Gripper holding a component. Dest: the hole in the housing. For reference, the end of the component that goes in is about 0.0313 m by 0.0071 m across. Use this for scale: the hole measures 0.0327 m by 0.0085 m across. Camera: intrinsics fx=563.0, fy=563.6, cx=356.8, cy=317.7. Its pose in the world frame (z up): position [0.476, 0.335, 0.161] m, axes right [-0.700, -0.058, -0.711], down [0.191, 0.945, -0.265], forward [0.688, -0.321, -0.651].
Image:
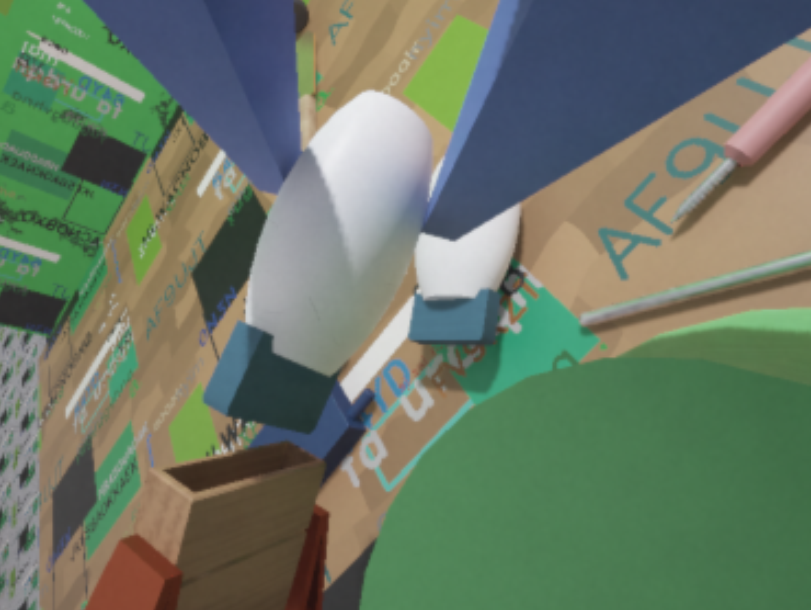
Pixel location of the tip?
(261, 420)
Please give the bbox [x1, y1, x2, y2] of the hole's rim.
[161, 442, 317, 493]
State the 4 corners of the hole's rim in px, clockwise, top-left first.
(161, 469), (287, 442), (317, 459), (194, 493)
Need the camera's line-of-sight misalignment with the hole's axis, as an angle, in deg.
66 degrees
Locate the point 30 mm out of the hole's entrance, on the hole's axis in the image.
(289, 312)
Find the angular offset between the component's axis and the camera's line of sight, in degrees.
82 degrees
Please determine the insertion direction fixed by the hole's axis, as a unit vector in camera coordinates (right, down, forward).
[-0.27, 0.95, 0.13]
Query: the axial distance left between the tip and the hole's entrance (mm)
4.5 mm
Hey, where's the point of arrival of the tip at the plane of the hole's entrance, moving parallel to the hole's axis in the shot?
(255, 439)
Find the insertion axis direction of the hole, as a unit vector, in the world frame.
[0.46, 0.88, -0.14]
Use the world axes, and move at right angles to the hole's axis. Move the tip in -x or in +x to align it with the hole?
-x
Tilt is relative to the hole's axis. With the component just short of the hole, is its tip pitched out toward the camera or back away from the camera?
Out toward the camera
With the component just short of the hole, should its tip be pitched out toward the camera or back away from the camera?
Back away from the camera
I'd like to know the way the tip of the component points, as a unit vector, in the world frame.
[0.39, 0.91, 0.11]
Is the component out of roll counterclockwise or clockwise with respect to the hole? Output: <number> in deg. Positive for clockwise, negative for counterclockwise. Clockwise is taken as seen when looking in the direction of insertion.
-1
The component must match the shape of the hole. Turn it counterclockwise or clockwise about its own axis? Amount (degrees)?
clockwise, 1 degree
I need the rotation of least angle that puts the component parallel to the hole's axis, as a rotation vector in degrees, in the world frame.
[-13, 6, -4]
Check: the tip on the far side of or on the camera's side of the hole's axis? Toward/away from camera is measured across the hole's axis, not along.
far side
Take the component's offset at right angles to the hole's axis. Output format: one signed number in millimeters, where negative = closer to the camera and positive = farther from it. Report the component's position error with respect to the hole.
12.8
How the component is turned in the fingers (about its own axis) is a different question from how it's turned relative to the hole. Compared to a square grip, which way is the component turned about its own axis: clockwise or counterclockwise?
clockwise
